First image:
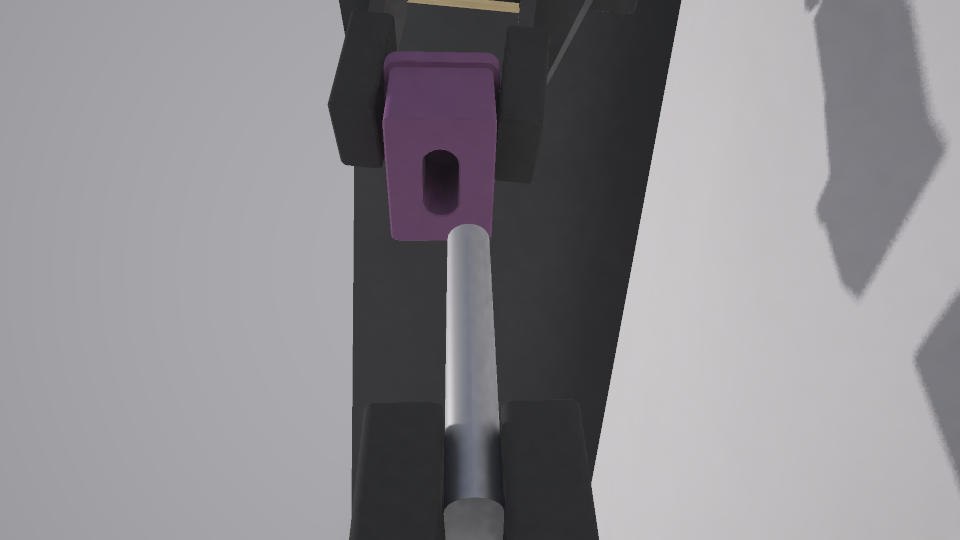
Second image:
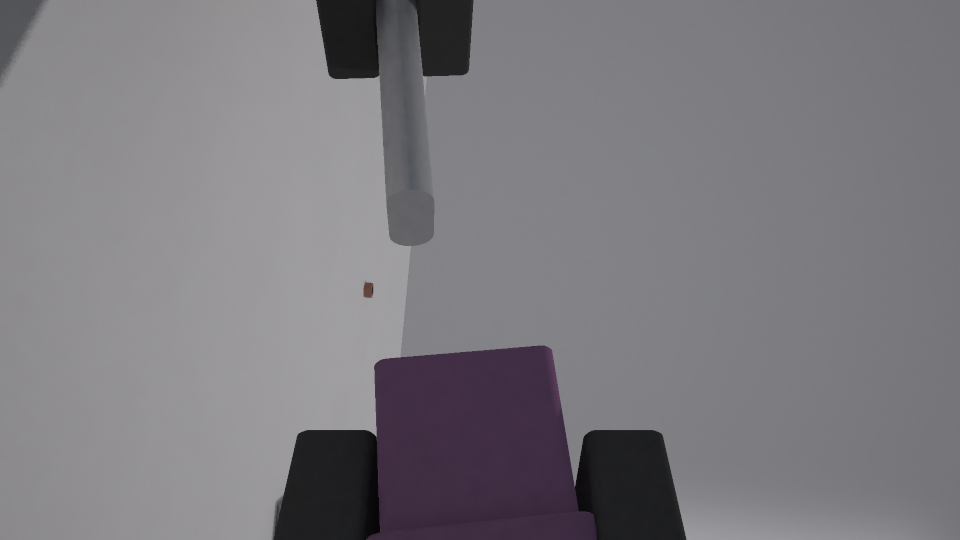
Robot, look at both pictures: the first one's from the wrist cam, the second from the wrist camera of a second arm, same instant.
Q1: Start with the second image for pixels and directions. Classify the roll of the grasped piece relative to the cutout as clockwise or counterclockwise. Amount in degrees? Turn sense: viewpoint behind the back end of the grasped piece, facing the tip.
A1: counterclockwise, 2 degrees

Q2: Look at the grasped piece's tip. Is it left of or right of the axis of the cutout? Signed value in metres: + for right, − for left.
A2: -0.0053

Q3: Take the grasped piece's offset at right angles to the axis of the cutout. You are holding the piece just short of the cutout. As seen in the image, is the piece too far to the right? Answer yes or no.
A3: No

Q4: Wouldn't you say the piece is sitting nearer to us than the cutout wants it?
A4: Yes

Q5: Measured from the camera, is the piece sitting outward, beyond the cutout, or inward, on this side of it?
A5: Inward

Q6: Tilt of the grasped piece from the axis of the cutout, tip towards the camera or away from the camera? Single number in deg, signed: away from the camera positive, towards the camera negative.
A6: 1

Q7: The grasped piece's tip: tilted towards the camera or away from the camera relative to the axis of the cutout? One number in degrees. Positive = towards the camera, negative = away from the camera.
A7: -1
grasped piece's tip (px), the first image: (468, 260)
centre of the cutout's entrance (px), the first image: (440, 184)
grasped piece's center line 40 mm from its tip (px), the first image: (472, 465)
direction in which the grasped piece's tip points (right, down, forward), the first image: [-0.03, -0.67, 0.74]
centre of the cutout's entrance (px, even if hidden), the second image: (462, 393)
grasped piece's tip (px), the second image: (411, 219)
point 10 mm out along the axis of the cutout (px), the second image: (455, 327)
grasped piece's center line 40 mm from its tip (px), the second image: (397, 28)
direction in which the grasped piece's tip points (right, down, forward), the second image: [0.11, 0.88, -0.46]
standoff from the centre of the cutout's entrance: 0.0267 m
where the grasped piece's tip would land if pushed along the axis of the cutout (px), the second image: (422, 387)
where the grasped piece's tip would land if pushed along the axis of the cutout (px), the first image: (467, 169)
